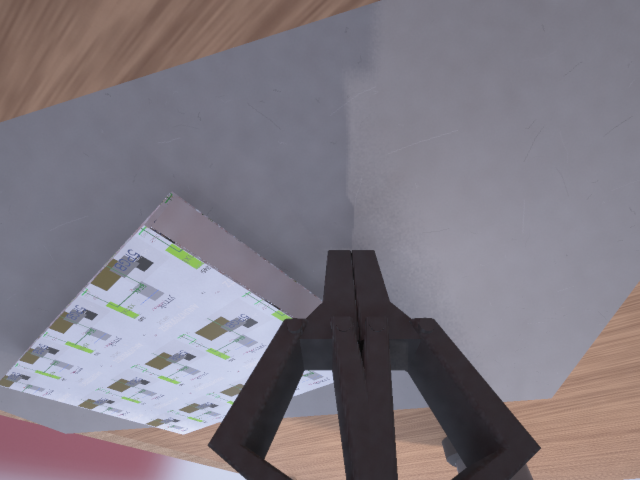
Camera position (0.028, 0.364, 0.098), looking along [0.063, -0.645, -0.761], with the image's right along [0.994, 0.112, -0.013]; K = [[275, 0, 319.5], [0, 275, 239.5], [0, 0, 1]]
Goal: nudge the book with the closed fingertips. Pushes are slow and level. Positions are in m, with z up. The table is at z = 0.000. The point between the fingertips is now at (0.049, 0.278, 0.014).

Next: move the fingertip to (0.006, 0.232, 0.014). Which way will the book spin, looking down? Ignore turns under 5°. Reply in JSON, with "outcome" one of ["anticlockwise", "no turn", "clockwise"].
{"outcome": "no turn"}

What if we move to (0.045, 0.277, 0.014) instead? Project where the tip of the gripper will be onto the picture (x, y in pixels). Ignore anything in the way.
(338, 269)

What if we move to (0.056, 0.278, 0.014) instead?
(364, 269)

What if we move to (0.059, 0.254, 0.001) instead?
(357, 282)
